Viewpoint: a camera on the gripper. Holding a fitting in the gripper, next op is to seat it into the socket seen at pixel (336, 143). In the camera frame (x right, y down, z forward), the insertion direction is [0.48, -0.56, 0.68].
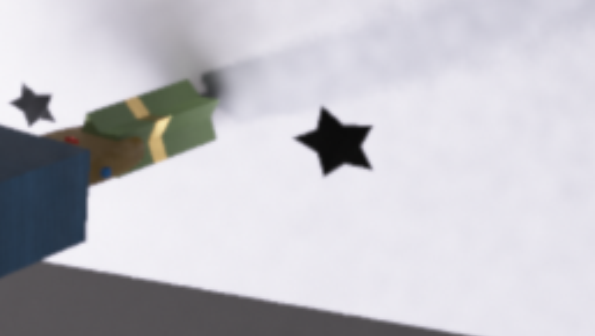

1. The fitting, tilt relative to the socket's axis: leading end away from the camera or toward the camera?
away
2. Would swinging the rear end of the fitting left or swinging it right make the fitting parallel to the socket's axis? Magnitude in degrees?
right, 21°
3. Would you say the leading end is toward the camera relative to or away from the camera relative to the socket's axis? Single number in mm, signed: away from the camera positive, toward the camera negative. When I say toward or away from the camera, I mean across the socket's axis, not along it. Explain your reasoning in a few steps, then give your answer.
Leading end at [195, 113], socket at [336, 143]
Gap along the axis ≈ 1.6 mm
Pushed straight in, it lands at [201, 104]
Its miss has a component of 33.3 px away from the camera
Scale that way ≈ 8.75 px/mm
Offset = 33.3 / 8.75 = 3.8 mm
Answer: 3.8
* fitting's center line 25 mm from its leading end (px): [21, 176]
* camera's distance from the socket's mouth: 15.3 cm
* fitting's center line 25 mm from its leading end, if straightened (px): [90, 268]
